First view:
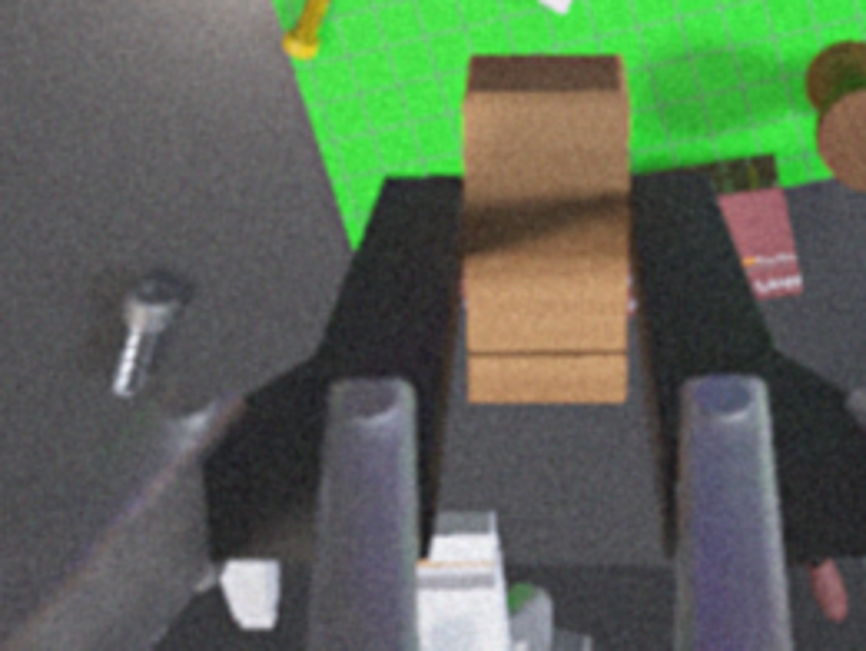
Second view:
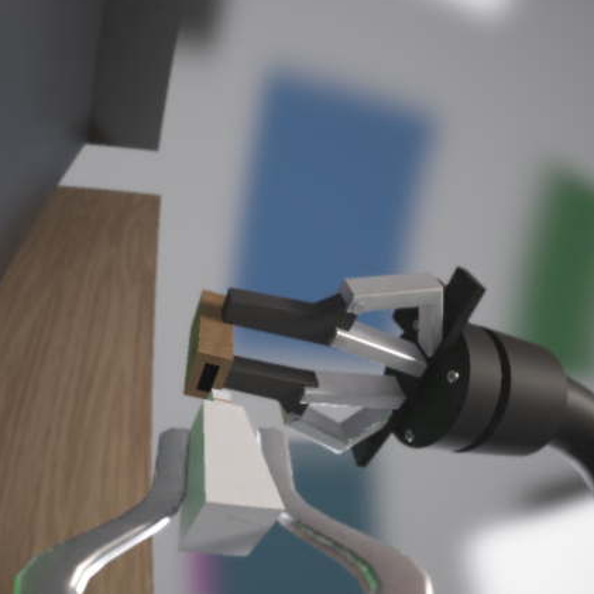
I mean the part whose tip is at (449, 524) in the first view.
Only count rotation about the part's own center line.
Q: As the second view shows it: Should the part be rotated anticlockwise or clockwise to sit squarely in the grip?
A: anticlockwise
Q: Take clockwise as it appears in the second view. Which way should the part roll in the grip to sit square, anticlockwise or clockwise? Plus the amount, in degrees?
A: 20° anticlockwise
